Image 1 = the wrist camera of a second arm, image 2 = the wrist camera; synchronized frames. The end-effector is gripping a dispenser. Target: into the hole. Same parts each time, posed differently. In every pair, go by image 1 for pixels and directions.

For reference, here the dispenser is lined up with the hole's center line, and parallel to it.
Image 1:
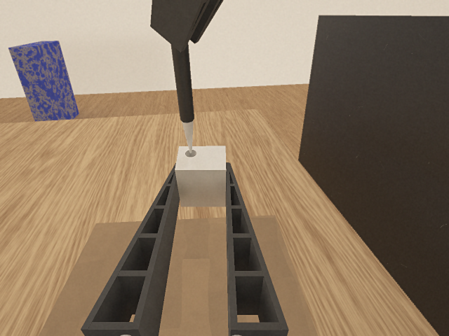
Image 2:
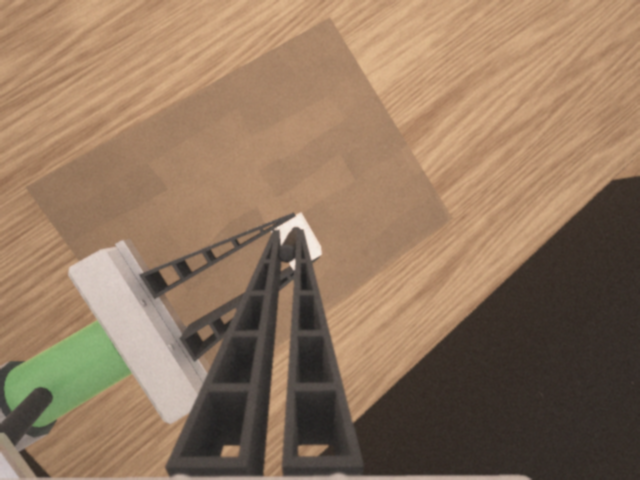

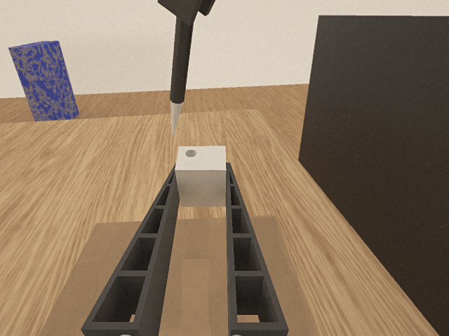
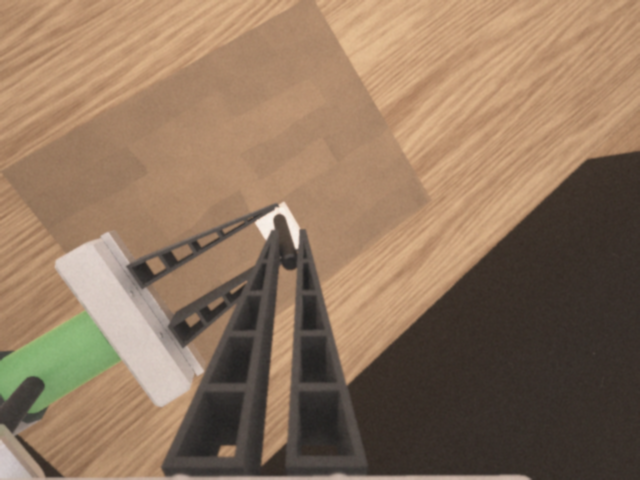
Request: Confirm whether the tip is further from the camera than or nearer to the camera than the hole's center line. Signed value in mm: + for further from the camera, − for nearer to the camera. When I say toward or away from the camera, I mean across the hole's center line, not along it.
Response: +6.0
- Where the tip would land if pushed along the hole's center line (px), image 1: [175, 149]

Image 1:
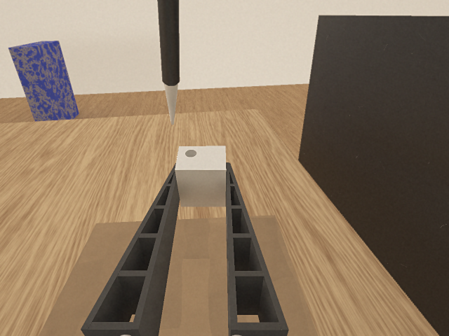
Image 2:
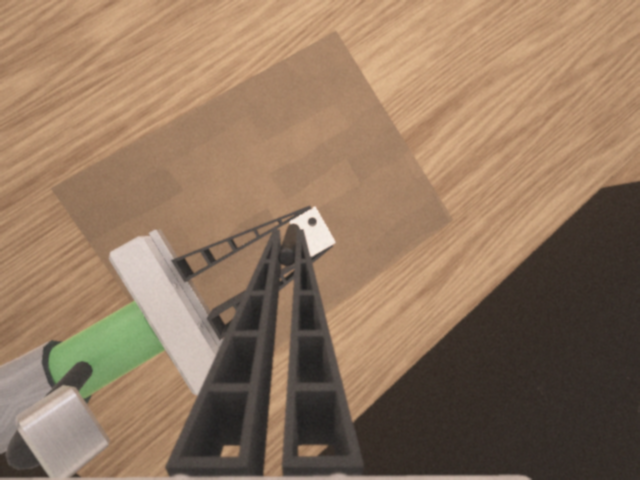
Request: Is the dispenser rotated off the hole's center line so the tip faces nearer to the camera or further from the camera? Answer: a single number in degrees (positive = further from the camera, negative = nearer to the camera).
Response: +4
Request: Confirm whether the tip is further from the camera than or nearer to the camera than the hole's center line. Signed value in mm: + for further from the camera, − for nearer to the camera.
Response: -7.7
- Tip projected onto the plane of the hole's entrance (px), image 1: [178, 163]

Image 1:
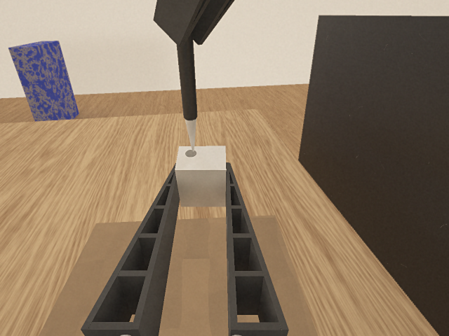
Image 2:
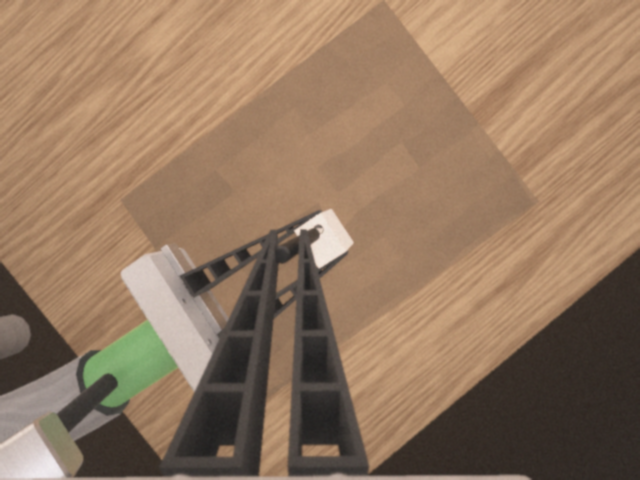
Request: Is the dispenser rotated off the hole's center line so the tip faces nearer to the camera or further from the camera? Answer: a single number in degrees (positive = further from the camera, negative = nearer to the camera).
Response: -1
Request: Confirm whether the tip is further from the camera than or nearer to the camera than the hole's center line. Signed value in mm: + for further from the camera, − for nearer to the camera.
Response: +2.2
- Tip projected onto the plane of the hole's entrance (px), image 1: [193, 150]
